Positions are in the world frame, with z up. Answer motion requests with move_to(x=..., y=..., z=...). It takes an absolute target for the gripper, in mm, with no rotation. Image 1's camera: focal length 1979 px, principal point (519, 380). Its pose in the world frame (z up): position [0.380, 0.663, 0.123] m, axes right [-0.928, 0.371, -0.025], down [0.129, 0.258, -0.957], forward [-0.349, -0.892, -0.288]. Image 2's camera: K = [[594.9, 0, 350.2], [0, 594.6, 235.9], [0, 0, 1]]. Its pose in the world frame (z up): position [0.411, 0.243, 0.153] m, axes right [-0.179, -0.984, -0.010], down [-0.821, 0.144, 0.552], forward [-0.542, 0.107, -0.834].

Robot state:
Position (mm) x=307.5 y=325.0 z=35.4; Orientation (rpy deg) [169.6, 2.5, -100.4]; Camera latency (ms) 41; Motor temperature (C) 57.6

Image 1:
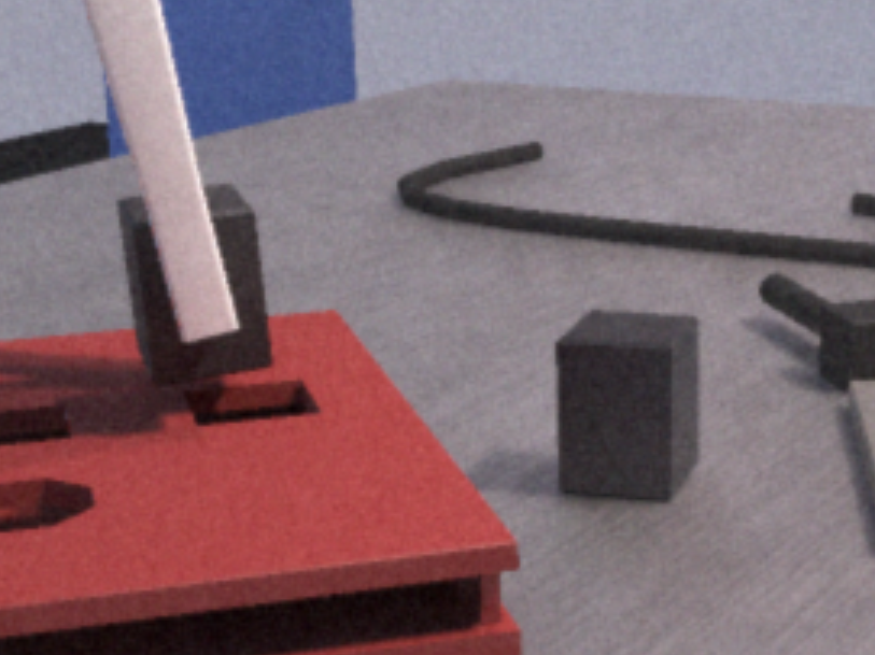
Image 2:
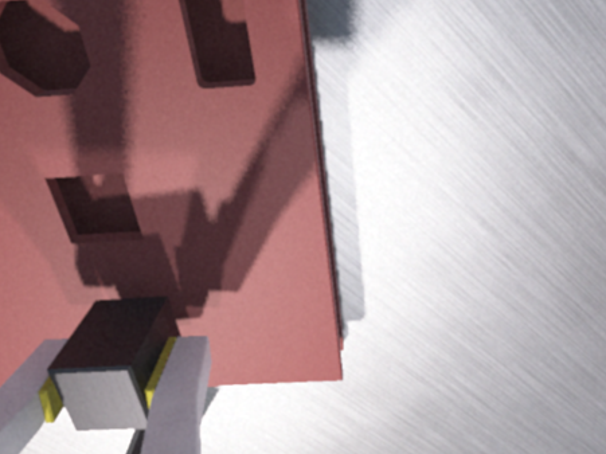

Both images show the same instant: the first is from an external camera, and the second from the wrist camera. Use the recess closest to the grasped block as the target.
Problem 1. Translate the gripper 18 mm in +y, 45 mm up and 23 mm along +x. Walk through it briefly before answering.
Now at x=307.5 y=325.0 z=35.4
Move by x=23.0 y=18.0 z=45.0
x: 307.5 + 23.0 = 330.5
y: 325.0 + 18.0 = 343.0
z: 35.4 + 45.0 = 80.4
Answer: move_to(x=330.5, y=343.0, z=80.4)
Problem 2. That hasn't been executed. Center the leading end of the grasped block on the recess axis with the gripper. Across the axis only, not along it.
move_to(x=301.0, y=331.2, z=35.4)
